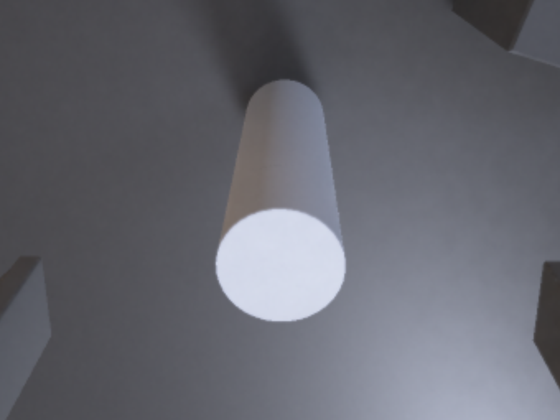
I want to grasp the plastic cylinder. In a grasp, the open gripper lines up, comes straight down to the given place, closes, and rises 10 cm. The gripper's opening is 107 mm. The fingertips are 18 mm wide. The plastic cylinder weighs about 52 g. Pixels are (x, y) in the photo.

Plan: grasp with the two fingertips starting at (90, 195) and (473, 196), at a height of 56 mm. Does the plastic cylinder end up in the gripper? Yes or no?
Yes
